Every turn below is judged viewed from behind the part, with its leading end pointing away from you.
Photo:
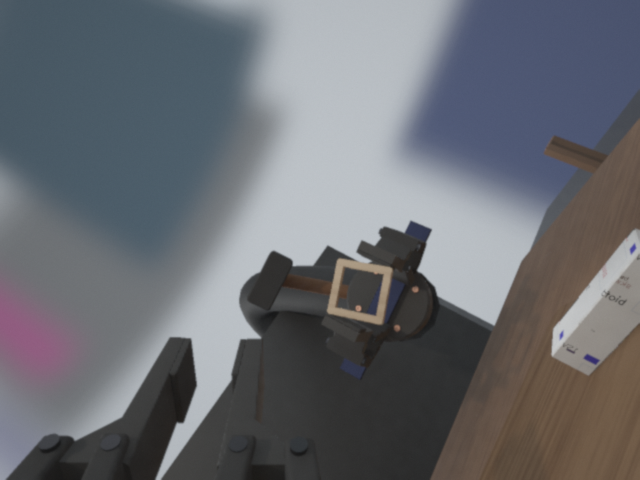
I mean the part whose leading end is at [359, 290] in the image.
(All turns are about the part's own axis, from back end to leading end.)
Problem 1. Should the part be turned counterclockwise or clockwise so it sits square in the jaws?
Counterclockwise
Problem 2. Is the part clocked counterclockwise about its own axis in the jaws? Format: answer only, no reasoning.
No
